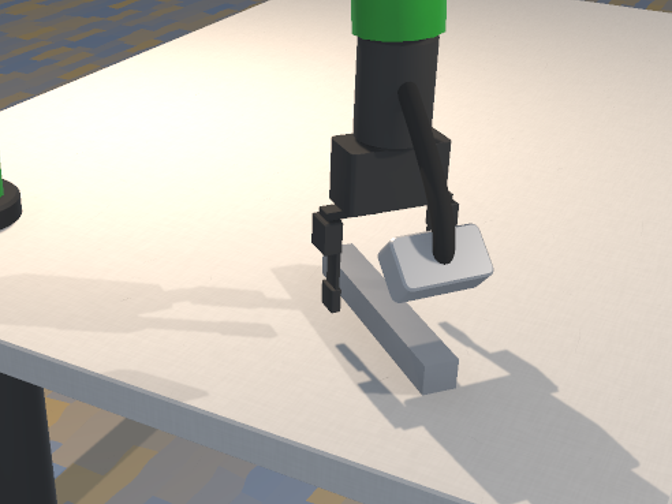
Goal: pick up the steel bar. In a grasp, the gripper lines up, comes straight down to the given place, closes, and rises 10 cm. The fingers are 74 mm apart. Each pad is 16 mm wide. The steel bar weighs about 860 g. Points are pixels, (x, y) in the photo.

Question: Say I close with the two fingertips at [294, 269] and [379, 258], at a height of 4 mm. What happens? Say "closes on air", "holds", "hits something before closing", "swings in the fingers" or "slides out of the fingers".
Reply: swings in the fingers
